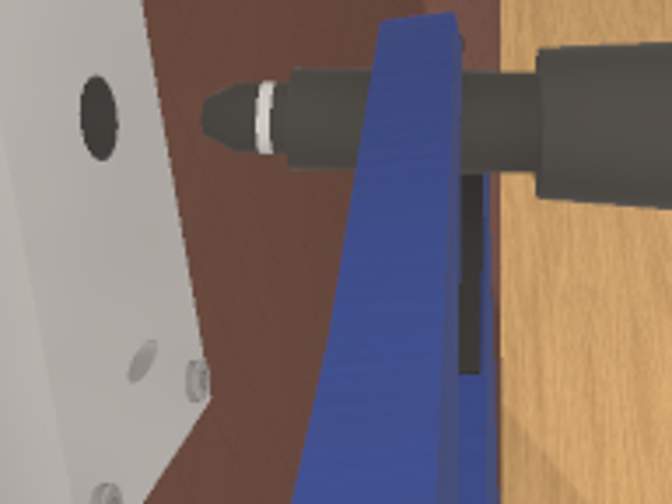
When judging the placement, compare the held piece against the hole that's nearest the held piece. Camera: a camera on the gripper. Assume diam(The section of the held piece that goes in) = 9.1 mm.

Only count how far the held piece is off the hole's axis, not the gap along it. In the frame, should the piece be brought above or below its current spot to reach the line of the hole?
Above
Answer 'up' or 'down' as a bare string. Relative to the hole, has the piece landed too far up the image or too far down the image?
down
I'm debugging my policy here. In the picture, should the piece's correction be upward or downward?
Upward
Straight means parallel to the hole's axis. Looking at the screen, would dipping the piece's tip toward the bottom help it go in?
Yes
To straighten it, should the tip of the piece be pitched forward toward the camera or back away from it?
The tip should be pitched back away from the camera.
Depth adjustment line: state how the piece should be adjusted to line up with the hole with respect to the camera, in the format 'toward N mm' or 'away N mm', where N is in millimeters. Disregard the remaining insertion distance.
toward 5 mm
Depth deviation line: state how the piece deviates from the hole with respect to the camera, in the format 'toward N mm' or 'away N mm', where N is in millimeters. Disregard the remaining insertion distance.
away 5 mm
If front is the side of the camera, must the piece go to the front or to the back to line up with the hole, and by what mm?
To the front, 5 mm.
